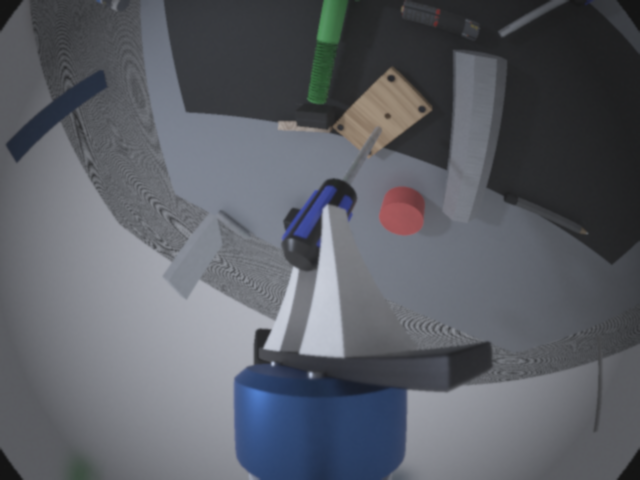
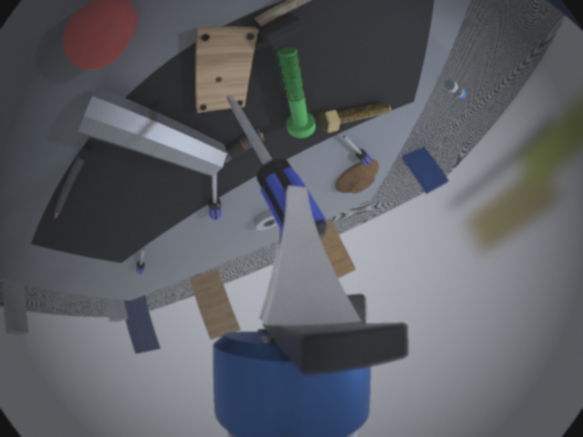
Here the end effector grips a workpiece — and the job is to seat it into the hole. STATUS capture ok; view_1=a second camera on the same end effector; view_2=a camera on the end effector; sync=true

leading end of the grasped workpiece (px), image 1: [378, 129]
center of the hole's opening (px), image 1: [387, 116]
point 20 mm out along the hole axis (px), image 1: [383, 125]
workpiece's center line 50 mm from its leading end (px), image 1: [356, 166]
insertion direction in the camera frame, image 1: [0.36, -0.75, 0.55]
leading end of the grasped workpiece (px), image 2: [229, 97]
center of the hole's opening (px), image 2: [218, 79]
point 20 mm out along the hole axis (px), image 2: [223, 91]
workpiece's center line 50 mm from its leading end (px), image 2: [254, 140]
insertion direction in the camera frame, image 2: [-0.40, -0.85, 0.34]
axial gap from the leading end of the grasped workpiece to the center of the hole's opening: 30.3 mm
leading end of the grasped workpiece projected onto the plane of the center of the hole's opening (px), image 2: [221, 79]
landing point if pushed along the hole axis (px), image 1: [385, 114]
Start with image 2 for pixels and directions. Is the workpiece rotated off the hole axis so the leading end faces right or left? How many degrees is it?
left, 3.8 degrees
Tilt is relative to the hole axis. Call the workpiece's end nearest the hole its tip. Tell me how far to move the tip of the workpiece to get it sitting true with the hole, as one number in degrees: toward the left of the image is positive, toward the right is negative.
-3.8°
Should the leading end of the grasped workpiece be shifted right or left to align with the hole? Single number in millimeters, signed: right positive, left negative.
-2.4
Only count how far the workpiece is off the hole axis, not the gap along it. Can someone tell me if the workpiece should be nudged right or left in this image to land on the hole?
It should be nudged left.
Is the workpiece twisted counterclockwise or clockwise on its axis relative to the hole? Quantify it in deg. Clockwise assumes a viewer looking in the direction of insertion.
Unclear from this view: probably between 15.0 degrees clockwise and 25.0 degrees counterclockwise. A closer look or another angle would help.
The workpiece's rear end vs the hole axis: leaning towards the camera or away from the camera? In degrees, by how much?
towards, 0.9 degrees
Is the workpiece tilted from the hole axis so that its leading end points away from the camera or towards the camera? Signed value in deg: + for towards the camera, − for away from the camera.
-0.9
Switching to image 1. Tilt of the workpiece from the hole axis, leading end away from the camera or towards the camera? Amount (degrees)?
towards, 0.8 degrees
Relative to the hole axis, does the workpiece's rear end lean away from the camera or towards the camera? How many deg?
away, 0.8 degrees
